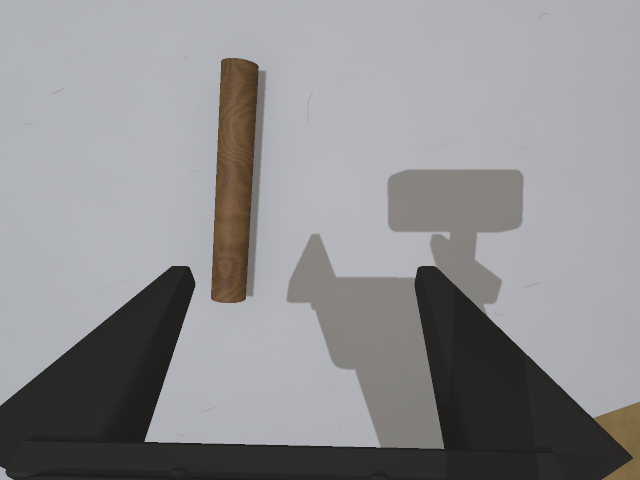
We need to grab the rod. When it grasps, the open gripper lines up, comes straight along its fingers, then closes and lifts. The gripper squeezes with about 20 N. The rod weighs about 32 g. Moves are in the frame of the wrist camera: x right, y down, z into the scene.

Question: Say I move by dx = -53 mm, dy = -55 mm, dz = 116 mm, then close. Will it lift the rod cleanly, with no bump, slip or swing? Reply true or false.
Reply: true

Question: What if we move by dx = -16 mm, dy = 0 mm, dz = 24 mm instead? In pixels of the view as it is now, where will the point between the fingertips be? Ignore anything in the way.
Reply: (263, 268)

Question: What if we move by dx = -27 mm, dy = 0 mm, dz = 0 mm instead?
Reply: (212, 275)

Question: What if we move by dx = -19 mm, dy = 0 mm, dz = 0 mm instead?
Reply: (240, 275)

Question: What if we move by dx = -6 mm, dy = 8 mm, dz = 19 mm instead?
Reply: (288, 292)

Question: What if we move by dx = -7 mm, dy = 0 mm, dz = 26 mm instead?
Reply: (286, 267)

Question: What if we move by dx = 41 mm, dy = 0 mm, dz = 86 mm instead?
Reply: (387, 259)

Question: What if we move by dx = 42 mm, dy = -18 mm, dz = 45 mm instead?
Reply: (407, 221)

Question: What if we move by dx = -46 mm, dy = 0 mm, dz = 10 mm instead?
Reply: (162, 272)
